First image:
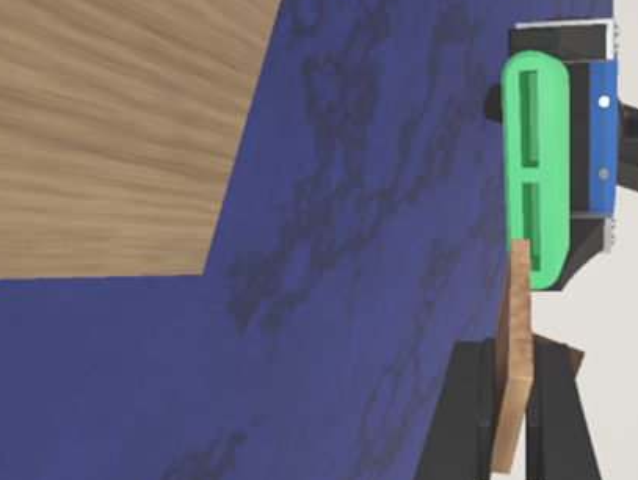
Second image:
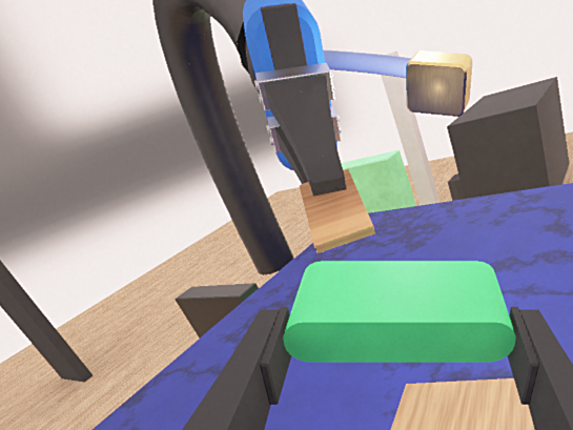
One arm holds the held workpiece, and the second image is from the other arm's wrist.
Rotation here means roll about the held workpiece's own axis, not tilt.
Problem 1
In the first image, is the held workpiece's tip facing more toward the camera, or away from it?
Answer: Away
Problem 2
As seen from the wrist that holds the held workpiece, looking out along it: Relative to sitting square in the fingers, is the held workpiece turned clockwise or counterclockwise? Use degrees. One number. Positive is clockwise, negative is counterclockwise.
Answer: 8
